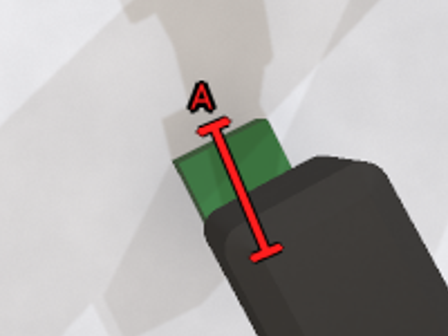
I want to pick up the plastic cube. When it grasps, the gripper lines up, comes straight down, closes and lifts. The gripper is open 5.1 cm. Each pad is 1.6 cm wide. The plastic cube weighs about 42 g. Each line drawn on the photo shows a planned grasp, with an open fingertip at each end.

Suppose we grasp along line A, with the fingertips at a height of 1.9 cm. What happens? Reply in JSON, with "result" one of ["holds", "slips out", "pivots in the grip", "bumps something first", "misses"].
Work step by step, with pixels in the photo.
Open fingertips: [213, 126] and [266, 252]
Way in: clear.
The fingers overlap it by 1.7 cm from their tips.
Width at the pads: 3.6 cm
Once gripped, the pads press on it head-on.
Weight: about 42 g
Center of mass: [239, 183], 0.1 cm horizontally from the middle of where it's gripped
The pads can hold that.
Answer: {"result": "holds"}
